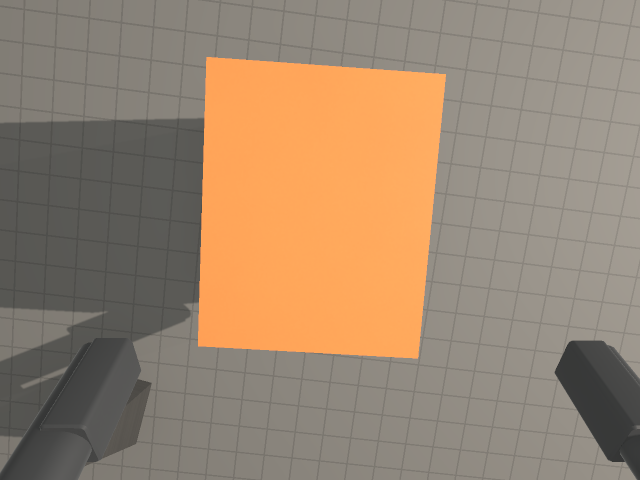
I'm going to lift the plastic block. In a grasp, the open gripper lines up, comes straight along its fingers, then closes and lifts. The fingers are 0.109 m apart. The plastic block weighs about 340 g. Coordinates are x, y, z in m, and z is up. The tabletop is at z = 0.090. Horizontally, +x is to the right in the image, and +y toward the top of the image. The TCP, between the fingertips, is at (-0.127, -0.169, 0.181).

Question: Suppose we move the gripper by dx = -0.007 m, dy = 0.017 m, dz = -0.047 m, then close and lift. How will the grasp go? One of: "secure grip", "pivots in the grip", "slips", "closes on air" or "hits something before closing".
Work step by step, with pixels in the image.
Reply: Open fingertips: (170, 259) and (467, 261)
Their height above the table: 0.043 m
Way in: clear.
The fingers overlap it by 0.046 m from their tips.
Width at the pads: 0.059 m
Once gripped, the pads press on it head-on.
Weight: about 340 g
Center of mass: (316, 207)
The pads can hold that.
Answer: secure grip
